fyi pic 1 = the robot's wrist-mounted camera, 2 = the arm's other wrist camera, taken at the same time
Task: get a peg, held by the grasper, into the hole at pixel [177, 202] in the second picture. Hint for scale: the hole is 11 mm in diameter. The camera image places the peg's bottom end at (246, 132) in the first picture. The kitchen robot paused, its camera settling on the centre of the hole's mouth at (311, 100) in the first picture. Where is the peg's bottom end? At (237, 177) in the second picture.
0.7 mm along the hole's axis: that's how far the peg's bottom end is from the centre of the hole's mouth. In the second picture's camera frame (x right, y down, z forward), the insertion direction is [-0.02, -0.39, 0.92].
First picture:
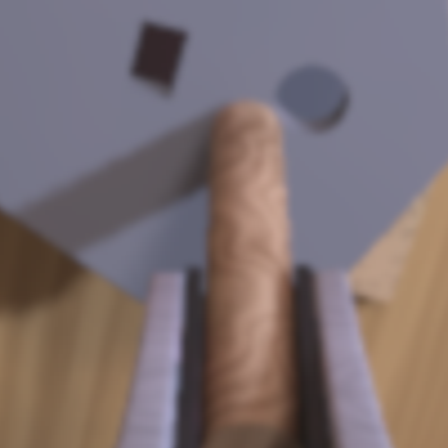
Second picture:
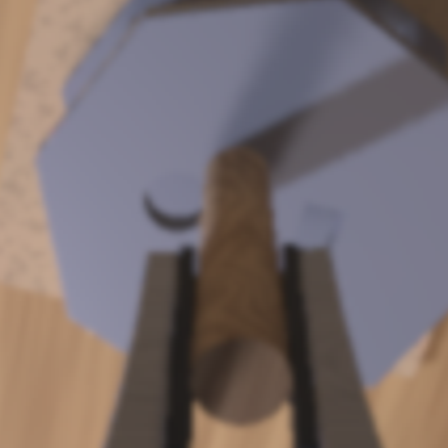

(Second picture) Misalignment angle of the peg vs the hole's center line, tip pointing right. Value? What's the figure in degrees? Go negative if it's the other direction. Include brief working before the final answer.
Tip at (237, 177)
50 mm back along its center line: (239, 299)
If it were straight, that would be at (240, 338)
The difference has a component of 2.7 px left
At about 8.14 px/mm, that's 2.7 / 8.14 = 0.3 mm
Its back end leans asin(0.3 / 50) = 0° that way
Final answer: 0

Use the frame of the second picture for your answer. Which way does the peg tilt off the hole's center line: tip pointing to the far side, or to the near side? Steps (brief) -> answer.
If it were straight, the peg would be seen about 24° from end-on
It's seen about 17° from end-on
Its back end leans 24 - 17 = 7° to the near side, so its tip points to the far side
Final answer: far side

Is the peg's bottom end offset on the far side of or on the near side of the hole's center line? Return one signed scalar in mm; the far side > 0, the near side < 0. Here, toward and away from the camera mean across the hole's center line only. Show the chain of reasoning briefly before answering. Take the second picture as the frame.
The second picture: tip at (237, 177), hole at (177, 202)
The first picture: tip at (246, 132), hole at (311, 100)
Let g be the gap along the axis, d the offset away from the second picture's camera, and s the offset to the right in the second picture
s ≈ 9.6 mm
In the second picture it looks -5.0 mm out along the axis: 0.42 g + 0.9 d - 0.05 s = -5.0
In the first picture it looks 3.2 mm out along the axis: 0.34 g - 0.92 d - 0.2 s = 3.2
Solving: g = 0.6 mm, d = -5.3 mm
Final answer: -5.3
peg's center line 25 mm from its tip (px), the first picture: (247, 219)
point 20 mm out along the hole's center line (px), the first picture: (320, 150)
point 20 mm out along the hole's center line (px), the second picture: (172, 258)
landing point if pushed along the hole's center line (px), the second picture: (237, 175)
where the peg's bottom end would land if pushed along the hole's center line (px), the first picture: (246, 130)

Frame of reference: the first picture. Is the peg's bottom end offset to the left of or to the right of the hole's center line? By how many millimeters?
10.2 mm left

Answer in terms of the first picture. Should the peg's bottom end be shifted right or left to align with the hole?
right
